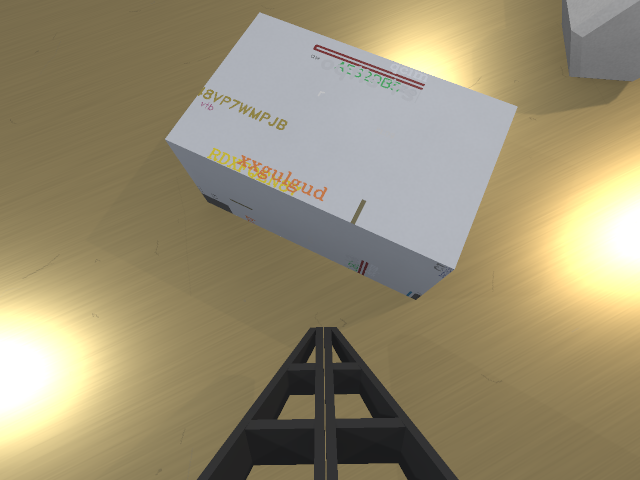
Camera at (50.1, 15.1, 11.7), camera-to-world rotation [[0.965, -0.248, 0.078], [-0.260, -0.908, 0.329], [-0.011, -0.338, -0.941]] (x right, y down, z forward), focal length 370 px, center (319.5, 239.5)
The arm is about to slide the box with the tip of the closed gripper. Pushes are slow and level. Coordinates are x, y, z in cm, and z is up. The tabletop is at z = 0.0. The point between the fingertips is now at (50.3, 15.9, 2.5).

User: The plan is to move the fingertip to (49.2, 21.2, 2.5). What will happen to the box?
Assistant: It slides, and turns clockwise by about 15° (seen from above).

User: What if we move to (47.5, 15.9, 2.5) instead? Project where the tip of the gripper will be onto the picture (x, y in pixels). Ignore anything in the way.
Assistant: (211, 365)

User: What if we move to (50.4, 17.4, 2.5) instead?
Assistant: (312, 275)
